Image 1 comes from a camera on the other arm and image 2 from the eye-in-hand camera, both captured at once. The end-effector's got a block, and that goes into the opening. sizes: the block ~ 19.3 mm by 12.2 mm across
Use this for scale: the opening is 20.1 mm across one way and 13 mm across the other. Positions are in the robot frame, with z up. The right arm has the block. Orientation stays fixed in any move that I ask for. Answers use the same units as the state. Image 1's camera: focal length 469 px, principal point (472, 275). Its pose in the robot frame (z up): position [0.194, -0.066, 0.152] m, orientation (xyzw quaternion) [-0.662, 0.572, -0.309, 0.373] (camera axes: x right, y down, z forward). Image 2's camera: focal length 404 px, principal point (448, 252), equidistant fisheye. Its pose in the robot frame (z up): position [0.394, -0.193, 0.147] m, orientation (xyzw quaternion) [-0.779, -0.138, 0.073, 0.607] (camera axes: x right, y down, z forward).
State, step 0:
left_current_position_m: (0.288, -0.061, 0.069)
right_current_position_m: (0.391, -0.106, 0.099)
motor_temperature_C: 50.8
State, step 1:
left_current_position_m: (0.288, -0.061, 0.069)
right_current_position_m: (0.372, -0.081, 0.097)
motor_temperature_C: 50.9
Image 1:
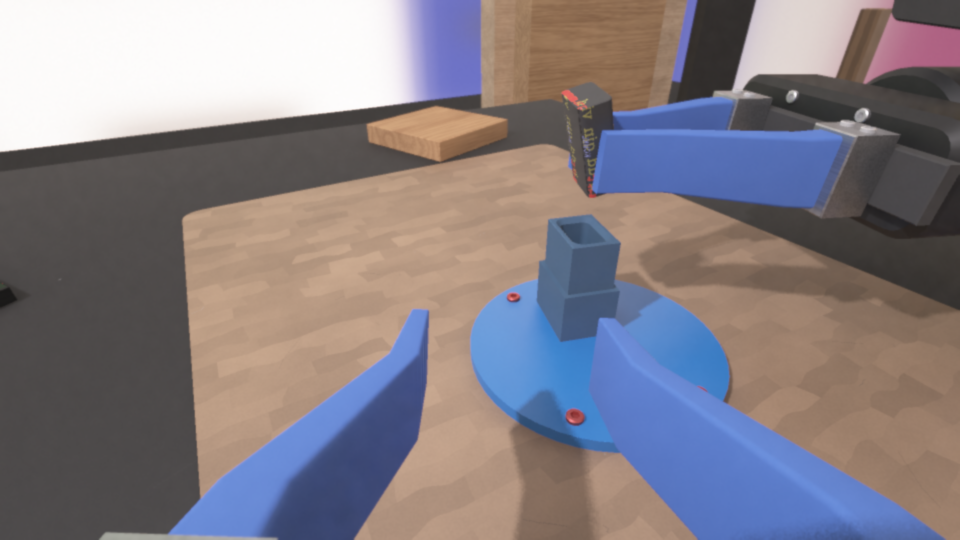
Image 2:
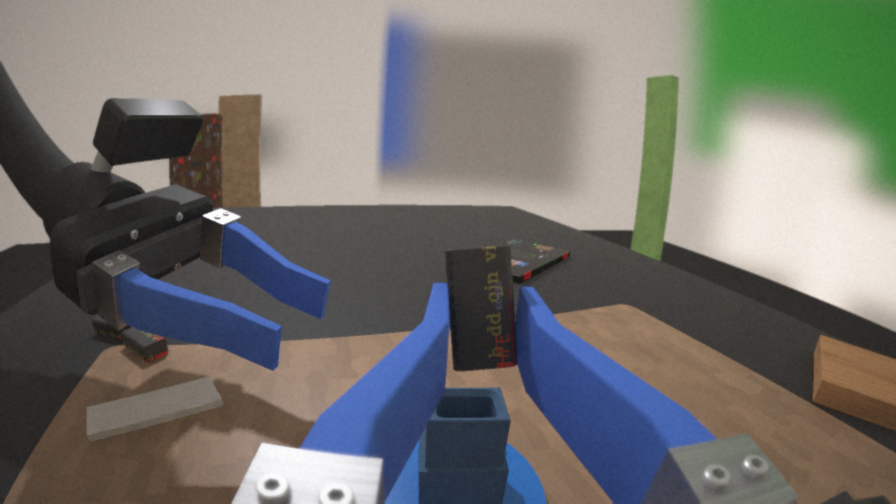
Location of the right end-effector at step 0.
(0.391, -0.106, 0.099)
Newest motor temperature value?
50.9 C
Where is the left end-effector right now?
(0.288, -0.061, 0.069)
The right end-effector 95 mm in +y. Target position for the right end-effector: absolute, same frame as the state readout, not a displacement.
(0.372, 0.014, 0.097)
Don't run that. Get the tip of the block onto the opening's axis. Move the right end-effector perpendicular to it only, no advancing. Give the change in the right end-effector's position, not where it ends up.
(-0.005, 0.003, 0.000)
